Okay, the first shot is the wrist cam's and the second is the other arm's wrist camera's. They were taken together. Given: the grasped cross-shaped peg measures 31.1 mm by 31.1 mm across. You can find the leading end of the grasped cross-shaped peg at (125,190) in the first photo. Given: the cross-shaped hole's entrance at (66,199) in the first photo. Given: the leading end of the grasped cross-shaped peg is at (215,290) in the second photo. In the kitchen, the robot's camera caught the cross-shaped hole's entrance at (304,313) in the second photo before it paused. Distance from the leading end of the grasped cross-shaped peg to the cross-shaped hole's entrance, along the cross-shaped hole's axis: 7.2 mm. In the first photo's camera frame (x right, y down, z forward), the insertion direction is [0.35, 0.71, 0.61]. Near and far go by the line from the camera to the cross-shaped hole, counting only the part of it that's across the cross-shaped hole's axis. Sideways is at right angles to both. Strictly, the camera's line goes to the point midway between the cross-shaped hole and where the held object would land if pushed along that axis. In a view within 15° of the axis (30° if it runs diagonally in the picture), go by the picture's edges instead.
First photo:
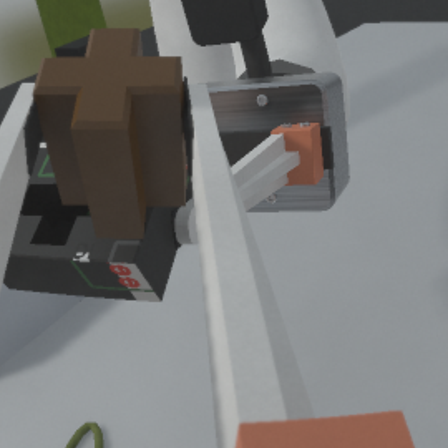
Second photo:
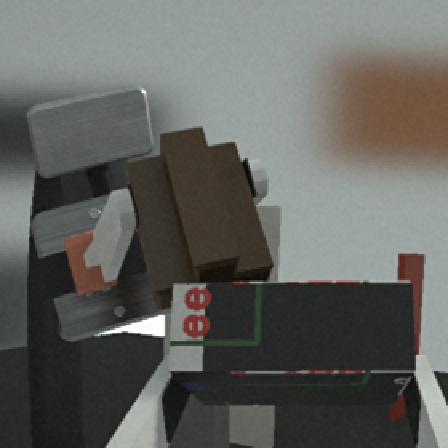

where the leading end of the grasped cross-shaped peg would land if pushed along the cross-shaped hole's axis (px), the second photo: (213,317)
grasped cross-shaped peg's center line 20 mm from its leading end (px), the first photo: (117,138)

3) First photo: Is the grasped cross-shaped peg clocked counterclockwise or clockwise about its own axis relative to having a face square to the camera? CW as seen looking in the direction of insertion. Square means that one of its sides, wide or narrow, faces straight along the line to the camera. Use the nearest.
clockwise
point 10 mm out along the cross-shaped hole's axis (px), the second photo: (304,275)

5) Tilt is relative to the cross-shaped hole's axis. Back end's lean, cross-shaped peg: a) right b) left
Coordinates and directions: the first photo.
a

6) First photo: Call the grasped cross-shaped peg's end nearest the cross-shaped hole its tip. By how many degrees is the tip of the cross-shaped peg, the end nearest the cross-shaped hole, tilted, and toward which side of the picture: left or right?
12.7° to the left

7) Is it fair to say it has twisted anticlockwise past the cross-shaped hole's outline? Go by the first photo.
Yes

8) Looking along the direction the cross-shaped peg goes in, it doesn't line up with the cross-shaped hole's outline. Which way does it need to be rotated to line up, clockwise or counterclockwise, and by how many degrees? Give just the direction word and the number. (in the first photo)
clockwise 12.0
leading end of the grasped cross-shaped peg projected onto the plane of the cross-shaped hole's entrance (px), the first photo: (136,207)

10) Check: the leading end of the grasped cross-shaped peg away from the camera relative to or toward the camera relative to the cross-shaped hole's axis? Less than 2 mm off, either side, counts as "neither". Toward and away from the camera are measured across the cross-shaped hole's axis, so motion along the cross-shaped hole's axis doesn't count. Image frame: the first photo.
toward

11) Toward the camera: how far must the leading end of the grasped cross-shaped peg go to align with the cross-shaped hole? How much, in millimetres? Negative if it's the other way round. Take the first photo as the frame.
-18.0

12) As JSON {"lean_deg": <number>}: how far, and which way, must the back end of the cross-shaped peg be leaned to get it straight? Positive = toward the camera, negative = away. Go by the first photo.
{"lean_deg": -12.1}

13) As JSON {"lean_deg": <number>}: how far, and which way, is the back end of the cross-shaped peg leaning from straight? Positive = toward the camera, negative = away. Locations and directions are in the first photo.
{"lean_deg": 12.1}

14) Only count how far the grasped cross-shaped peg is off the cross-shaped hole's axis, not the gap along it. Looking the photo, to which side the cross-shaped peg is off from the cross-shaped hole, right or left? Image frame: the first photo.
Right

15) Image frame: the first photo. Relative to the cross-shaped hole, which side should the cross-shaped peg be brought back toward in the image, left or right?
Left
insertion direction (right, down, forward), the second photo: [0.01, 0.97, -0.25]

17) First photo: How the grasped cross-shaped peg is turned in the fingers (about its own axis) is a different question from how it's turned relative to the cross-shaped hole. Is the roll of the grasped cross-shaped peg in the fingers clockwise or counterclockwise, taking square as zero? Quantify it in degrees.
3.9 deg clockwise
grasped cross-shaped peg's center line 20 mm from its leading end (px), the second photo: (196,224)
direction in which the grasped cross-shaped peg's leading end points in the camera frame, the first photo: [0.06, 0.71, 0.71]
